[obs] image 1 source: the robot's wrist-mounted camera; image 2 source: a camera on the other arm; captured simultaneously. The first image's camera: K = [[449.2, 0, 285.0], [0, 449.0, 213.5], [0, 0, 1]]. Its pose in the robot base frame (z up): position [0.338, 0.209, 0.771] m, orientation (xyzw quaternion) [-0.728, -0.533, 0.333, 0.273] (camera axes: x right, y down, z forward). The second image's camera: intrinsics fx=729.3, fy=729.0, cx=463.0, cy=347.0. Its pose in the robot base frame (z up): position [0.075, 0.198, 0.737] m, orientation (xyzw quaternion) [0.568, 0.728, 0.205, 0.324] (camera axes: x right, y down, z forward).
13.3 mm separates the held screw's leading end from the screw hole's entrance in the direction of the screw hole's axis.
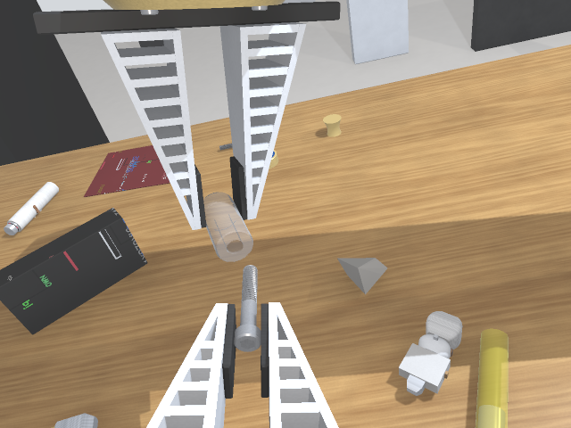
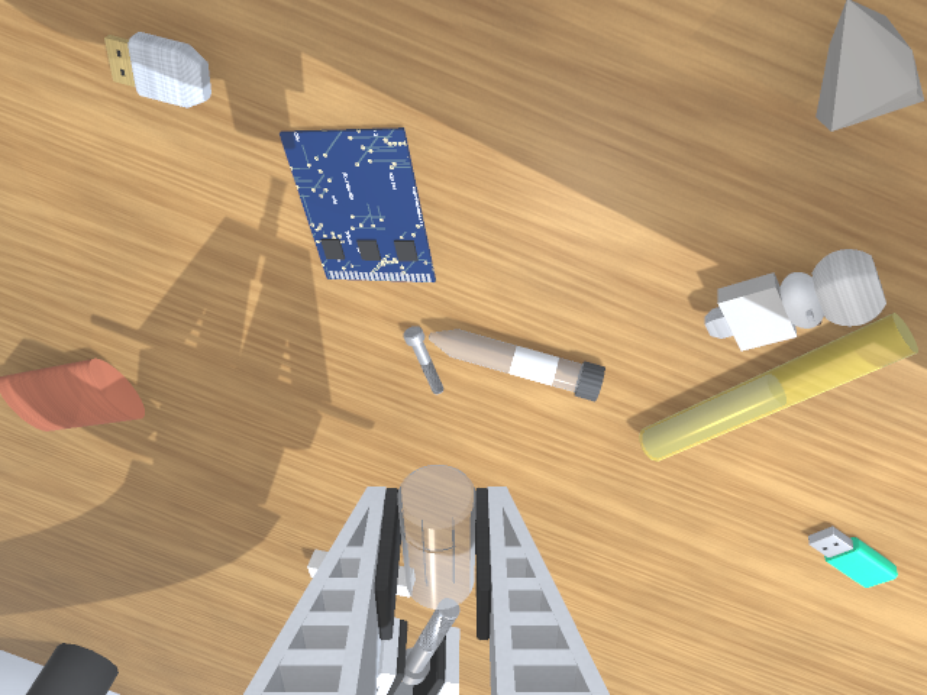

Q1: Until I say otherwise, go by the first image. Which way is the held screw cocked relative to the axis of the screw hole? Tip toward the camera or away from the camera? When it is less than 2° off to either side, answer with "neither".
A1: Away
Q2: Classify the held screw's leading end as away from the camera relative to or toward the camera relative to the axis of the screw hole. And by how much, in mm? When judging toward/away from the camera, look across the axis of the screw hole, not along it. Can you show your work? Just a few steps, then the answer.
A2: The first image: tip at (250, 270), screw hole at (235, 247)
The second image: tip at (449, 608), screw hole at (440, 578)
Let g be the gap along the axis, d the offset away from the first image's camera, and s the offset to the right in the first image
s ≈ 1.5 mm
In the first image it looks 9.3 mm out along the axis: 0.64 g + 0.77 d - 0.01 s = 9.3
In the second image it looks 6.3 mm out along the axis: 0.51 g - 0.81 d + 0.3 s = 6.3
Solving: g = 13.2 mm, d = 1.1 mm
So: 1.1 mm away
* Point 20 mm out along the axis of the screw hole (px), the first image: (251, 282)
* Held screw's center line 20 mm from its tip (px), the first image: (248, 313)
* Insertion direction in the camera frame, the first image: [-0.35, -0.53, 0.77]
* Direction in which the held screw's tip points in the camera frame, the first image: [-0.04, -0.55, 0.83]
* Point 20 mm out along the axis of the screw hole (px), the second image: (442, 625)
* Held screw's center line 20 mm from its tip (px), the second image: (424, 648)
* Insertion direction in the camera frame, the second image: [0.00, -0.74, -0.67]
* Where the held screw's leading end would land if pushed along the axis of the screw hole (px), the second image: (448, 575)
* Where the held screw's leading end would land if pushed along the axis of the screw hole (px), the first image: (239, 247)
